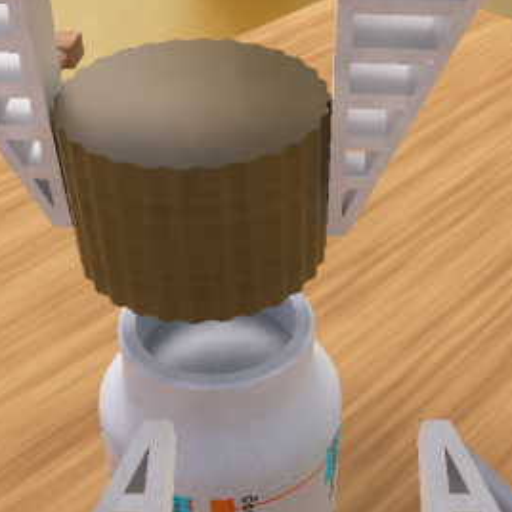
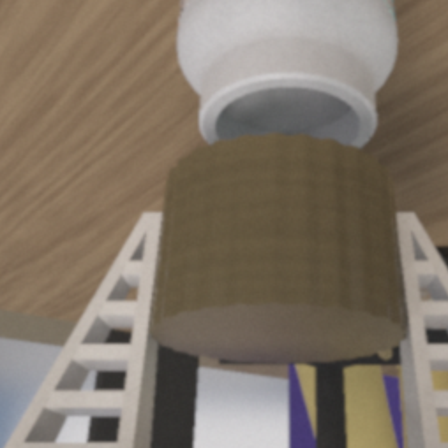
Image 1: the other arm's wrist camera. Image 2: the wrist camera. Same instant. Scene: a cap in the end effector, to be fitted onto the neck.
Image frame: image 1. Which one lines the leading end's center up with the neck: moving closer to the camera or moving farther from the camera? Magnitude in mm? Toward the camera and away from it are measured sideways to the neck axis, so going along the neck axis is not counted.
2.4 mm closer
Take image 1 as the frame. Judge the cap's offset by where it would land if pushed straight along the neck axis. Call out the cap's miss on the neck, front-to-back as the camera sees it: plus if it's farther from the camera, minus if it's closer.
+2.4 mm
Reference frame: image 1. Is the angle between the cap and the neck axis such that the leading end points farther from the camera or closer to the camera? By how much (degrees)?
0 deg
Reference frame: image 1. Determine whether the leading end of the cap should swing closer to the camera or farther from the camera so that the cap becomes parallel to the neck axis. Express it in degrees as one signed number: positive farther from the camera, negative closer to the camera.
0
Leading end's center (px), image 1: [204, 243]
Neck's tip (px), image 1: [216, 318]
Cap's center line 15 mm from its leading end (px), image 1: [198, 172]
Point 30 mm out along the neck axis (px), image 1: [208, 184]
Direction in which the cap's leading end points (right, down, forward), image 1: [0.00, 0.74, 0.68]
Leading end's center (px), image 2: [279, 192]
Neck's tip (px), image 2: [287, 130]
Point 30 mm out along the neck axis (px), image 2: [288, 261]
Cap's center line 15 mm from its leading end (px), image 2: [278, 263]
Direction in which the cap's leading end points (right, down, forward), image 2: [0.01, -0.88, 0.48]
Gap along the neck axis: 16.1 mm
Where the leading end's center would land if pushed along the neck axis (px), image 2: [279, 124]
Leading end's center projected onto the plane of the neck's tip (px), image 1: [208, 311]
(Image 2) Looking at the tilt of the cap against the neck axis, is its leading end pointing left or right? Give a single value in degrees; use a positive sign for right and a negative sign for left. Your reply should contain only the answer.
1
